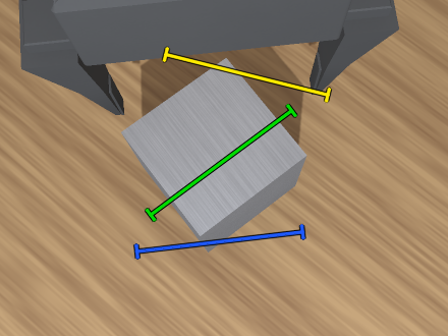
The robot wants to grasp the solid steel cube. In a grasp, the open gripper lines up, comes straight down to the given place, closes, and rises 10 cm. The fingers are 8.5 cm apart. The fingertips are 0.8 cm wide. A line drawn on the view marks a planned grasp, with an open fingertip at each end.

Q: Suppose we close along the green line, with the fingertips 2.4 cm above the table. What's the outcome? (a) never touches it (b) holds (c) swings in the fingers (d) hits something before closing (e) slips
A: b
